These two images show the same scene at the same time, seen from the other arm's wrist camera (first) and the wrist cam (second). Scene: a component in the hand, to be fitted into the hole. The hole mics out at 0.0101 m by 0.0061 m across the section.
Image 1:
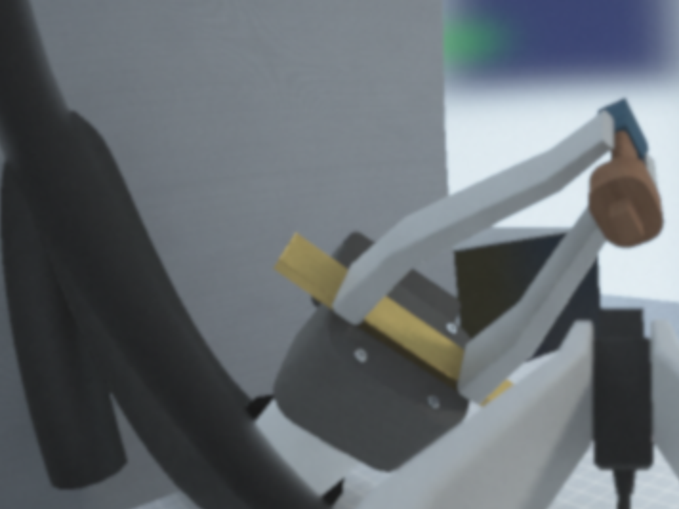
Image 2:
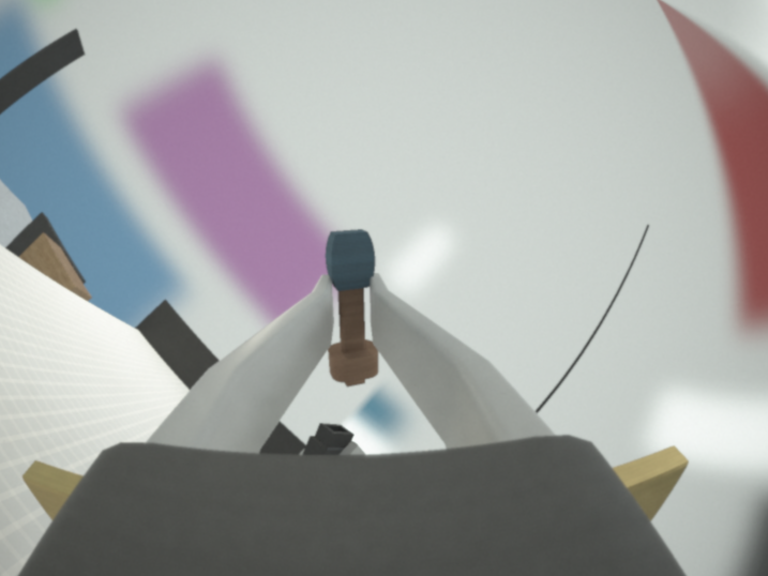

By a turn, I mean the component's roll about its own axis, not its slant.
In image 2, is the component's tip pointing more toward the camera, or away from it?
away

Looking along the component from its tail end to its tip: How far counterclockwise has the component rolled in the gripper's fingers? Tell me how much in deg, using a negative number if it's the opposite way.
17

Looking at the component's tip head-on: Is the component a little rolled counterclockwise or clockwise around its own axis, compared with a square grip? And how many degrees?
17° clockwise

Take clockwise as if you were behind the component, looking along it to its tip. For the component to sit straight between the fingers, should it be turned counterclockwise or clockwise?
clockwise
